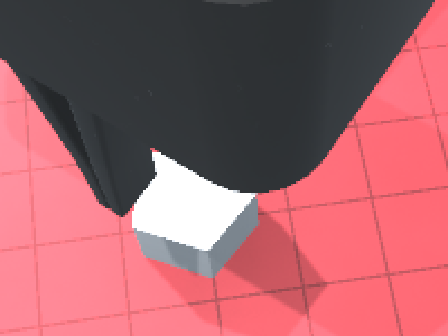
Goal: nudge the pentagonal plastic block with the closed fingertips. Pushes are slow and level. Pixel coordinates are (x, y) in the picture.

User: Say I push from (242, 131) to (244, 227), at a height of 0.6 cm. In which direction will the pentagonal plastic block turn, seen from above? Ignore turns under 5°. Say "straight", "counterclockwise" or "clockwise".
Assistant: clockwise

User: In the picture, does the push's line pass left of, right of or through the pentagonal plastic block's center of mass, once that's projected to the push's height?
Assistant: Right of it

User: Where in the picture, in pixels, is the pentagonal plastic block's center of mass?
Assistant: (193, 208)

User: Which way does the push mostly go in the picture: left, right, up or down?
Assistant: down
